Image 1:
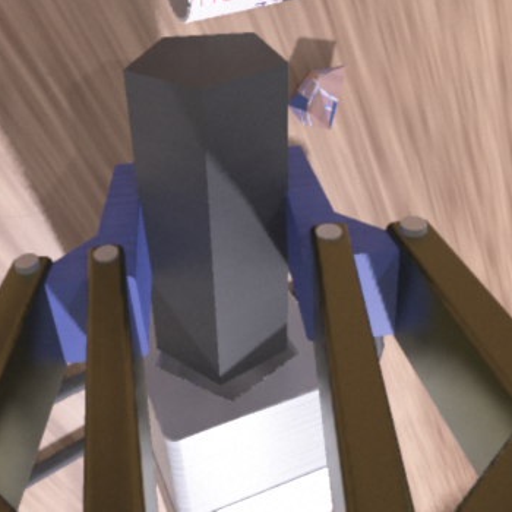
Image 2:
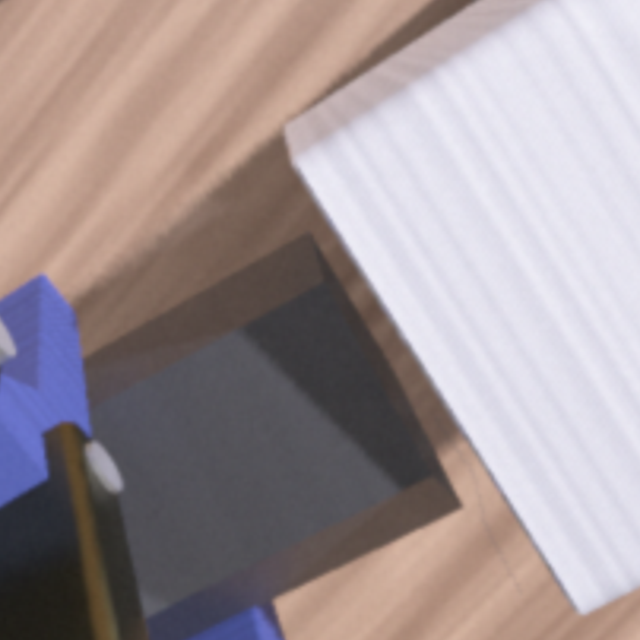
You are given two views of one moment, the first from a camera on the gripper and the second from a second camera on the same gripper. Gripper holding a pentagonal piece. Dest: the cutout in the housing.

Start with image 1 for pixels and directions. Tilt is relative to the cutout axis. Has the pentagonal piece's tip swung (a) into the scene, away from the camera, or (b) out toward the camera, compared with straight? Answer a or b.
b
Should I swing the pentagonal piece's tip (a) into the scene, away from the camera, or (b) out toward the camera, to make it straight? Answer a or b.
a
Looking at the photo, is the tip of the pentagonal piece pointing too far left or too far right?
It's pointing too far left.
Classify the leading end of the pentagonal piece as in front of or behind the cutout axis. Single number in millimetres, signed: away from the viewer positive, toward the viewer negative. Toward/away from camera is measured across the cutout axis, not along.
-1
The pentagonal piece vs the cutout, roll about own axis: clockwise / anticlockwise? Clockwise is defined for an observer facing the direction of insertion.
Clockwise
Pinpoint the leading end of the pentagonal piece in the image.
(221, 334)
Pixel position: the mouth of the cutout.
(224, 342)
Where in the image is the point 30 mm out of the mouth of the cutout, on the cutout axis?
(215, 248)
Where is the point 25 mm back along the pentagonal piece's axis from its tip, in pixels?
(217, 253)
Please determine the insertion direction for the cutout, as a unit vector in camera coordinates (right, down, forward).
[0.12, 0.85, 0.51]
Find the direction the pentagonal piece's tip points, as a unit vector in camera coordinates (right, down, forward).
[0.09, 0.87, 0.48]
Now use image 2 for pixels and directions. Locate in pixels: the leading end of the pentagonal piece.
(384, 370)
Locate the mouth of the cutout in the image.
(413, 344)
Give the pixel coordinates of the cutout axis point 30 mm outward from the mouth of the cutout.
(151, 496)
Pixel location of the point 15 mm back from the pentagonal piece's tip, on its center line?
(247, 441)
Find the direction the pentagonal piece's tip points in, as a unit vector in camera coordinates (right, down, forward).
[0.83, -0.47, -0.30]
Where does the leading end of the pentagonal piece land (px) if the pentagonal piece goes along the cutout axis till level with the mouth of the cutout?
(417, 351)
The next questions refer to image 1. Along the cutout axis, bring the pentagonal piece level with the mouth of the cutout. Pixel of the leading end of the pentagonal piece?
(222, 344)
